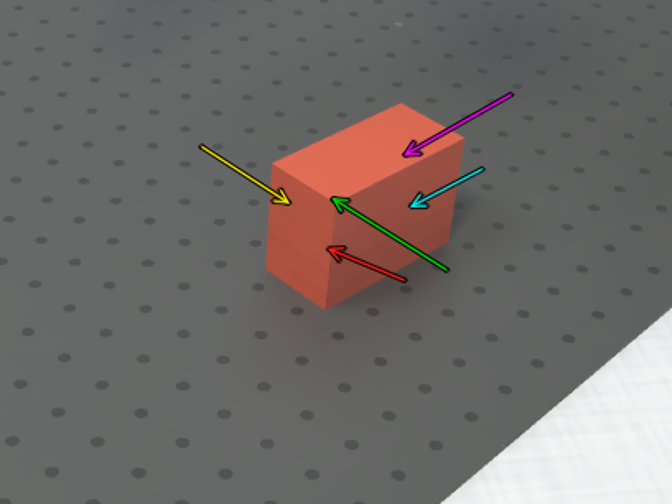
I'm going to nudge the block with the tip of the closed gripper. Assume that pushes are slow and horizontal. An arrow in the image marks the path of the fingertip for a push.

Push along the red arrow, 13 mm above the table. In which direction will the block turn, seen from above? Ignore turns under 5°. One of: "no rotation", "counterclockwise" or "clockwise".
clockwise
